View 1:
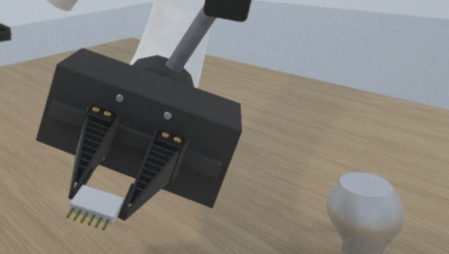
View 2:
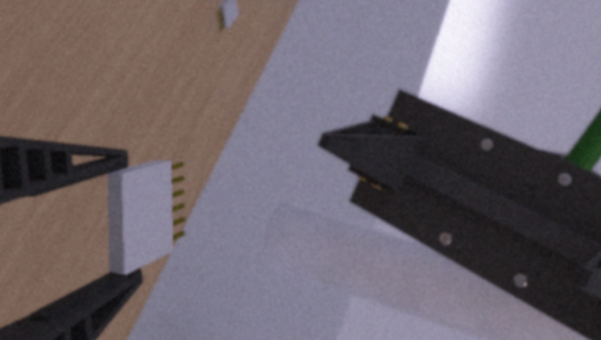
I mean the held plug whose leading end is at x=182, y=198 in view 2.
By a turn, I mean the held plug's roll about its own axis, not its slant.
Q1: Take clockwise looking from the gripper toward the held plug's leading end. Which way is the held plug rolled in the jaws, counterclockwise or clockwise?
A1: Clockwise
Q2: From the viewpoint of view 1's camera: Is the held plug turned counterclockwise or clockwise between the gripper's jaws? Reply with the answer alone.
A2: Counterclockwise
